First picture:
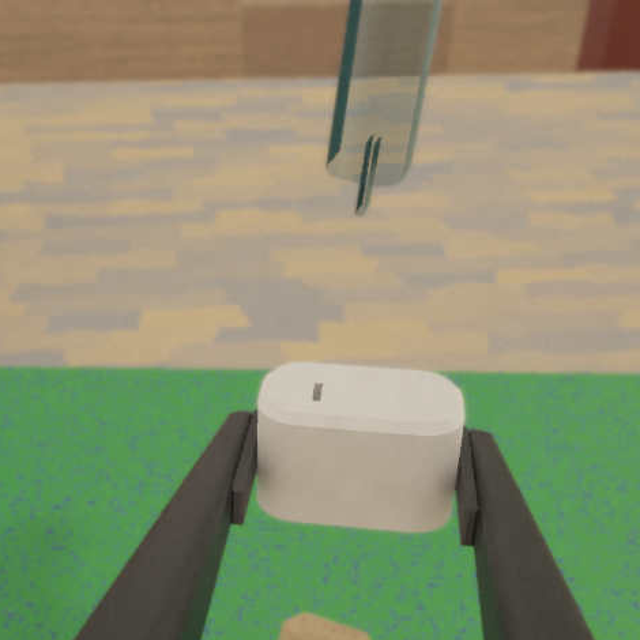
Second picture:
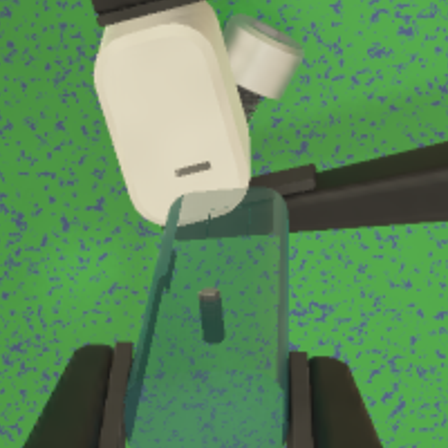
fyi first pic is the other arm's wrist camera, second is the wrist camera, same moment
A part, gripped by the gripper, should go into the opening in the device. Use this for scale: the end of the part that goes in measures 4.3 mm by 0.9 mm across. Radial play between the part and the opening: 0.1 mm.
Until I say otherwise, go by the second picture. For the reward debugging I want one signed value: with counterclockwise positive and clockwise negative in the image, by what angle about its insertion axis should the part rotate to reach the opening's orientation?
9.5°
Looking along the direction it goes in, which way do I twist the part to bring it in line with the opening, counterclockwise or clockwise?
Twist it 9.5° counterclockwise.
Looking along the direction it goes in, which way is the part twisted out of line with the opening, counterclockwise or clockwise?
It's twisted 9.5° clockwise out of line.
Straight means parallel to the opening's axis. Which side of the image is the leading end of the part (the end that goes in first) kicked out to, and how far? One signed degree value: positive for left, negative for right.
-1.7°
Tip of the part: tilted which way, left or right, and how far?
1.7° to the right
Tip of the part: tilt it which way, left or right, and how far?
1.7° to the left
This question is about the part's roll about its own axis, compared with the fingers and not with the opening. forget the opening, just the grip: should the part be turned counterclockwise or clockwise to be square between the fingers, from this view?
clockwise
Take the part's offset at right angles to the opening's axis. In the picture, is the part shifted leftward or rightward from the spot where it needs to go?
It's shifted rightward.
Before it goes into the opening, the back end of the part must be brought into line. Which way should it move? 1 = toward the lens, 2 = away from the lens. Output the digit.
2
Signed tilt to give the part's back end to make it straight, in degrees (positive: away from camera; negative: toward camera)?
+4.9°
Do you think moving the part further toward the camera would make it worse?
Yes
